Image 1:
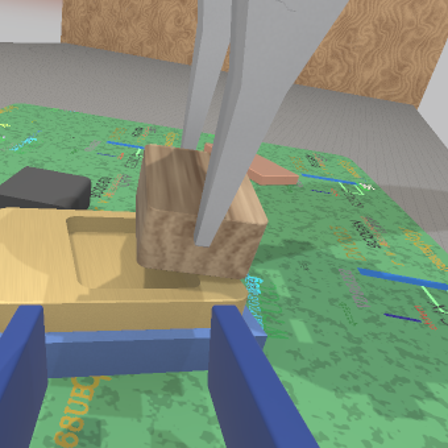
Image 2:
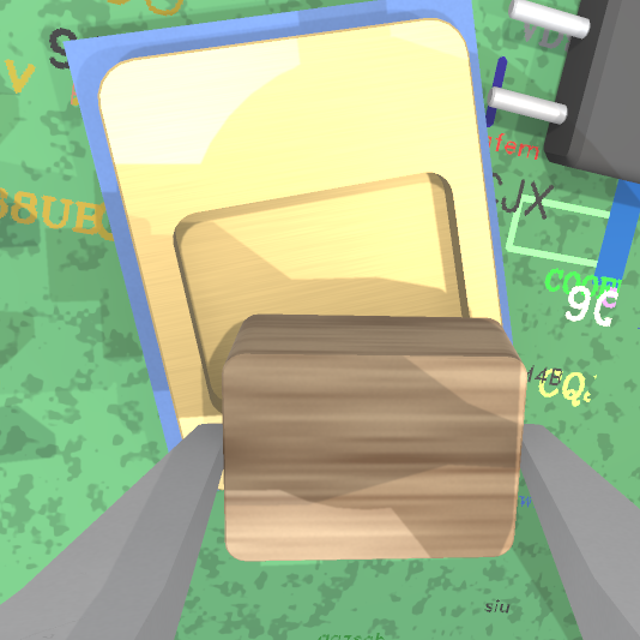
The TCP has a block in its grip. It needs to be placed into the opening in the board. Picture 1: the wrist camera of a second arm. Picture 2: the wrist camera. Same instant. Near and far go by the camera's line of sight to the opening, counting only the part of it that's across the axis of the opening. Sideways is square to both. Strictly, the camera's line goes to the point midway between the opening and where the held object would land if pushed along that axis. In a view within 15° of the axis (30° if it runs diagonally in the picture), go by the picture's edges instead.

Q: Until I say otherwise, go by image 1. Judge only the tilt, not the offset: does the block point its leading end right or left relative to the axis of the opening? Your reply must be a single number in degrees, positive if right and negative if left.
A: -2
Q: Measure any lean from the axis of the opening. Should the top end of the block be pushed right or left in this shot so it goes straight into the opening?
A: Left.
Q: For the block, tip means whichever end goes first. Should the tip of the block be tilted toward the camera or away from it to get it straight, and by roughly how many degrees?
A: Toward the camera, 8°
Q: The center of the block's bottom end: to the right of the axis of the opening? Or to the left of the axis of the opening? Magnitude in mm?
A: 20.9 mm right
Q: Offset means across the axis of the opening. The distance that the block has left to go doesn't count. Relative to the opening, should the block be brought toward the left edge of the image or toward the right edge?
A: It should be brought toward the left edge.
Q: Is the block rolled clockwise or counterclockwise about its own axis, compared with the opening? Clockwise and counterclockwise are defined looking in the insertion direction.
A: clockwise
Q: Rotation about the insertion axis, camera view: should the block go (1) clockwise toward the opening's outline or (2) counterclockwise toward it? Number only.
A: 2
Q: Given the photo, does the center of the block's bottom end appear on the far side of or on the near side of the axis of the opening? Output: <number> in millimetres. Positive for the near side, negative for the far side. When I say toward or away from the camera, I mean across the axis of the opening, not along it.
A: -10.9
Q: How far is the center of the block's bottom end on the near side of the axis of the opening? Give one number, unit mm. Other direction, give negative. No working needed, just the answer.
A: -10.9
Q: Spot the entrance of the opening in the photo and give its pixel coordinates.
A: [127, 248]
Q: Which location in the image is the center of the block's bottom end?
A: [185, 232]
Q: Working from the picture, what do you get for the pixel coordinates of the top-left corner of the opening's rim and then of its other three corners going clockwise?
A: [64, 215], [161, 218], [204, 288], [78, 288]
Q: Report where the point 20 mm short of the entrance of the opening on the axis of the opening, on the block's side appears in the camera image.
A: [134, 198]
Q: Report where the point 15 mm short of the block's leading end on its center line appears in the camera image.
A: [194, 198]
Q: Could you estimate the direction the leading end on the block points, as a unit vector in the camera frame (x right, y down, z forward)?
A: [-0.15, 0.79, 0.60]
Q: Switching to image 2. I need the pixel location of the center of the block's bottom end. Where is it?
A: [372, 407]
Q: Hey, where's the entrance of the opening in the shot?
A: [332, 295]
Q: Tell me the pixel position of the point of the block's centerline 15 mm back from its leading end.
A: [374, 441]
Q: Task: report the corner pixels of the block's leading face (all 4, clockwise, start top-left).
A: [239, 313], [505, 317], [492, 494], [242, 496]
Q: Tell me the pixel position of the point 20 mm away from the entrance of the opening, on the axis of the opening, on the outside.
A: [344, 324]
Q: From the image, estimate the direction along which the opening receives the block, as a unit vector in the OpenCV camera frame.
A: [-0.24, -0.24, 0.94]
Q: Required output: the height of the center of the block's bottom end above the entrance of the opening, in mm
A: 5.5
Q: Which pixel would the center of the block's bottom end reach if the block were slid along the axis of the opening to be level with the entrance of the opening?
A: [368, 397]
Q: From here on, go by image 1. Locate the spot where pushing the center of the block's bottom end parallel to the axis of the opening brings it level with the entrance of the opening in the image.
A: [183, 244]
